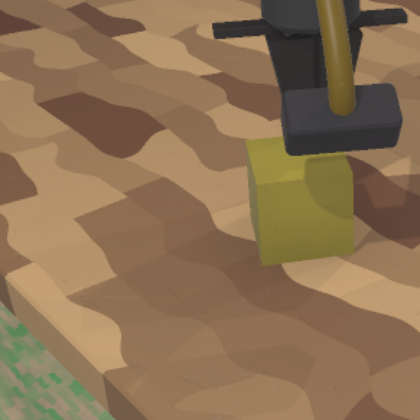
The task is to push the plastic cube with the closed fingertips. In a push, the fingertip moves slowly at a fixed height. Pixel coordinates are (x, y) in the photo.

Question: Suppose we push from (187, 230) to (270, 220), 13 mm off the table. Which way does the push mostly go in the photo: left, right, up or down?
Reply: right

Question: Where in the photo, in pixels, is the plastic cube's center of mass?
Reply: (299, 196)

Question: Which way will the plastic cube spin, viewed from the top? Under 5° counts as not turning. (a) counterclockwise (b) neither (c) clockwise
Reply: b
